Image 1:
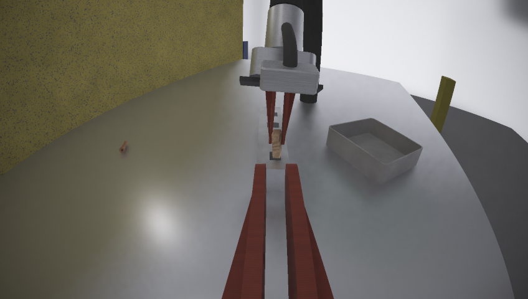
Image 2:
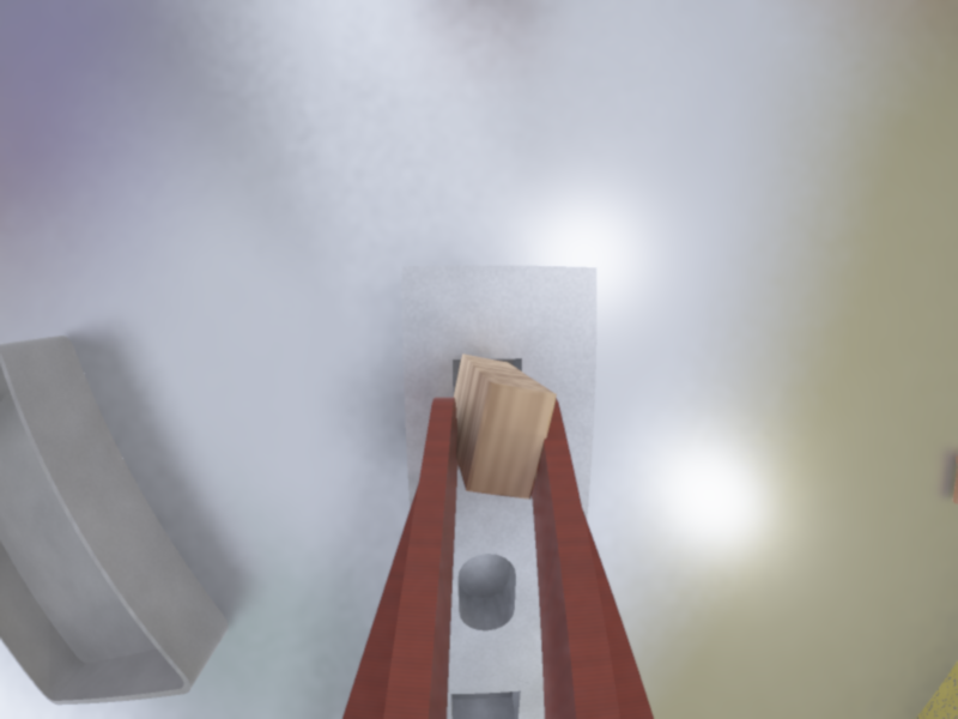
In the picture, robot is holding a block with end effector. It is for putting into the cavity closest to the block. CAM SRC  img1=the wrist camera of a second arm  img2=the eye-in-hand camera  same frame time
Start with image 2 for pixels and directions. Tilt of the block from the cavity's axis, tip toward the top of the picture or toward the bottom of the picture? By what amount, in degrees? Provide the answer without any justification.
0 degrees
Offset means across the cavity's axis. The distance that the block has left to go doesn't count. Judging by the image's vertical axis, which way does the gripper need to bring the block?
Down
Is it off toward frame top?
Yes
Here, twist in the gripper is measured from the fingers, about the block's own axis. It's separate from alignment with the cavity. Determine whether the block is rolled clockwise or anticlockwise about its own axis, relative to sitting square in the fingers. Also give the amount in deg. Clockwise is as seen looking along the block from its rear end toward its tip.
Clockwise, 12 degrees
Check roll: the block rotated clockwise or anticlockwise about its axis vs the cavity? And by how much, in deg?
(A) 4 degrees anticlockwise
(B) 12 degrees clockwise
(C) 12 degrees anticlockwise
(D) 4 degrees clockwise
B
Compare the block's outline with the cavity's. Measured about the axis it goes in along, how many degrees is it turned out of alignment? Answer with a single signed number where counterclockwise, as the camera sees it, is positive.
-12 degrees
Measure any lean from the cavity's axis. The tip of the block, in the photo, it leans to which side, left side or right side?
left
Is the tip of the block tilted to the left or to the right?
The tip is tilted to the left.
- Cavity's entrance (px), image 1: x=275, y=155
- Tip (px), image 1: x=277, y=155
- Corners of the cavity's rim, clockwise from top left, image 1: x=269, y=151, x=280, y=151, x=281, y=160, x=269, y=160
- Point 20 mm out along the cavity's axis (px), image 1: x=276, y=141
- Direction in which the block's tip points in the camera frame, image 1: [0.06, 0.86, 0.51]
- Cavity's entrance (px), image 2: x=487, y=407
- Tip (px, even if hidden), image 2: x=477, y=394
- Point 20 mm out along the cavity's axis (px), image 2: x=496, y=434
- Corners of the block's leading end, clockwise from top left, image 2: x=463, y=356, x=504, y=363, x=489, y=432, x=449, y=425
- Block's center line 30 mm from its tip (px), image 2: x=508, y=440
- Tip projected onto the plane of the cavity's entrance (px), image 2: x=476, y=391
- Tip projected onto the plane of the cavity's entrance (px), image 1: x=277, y=157
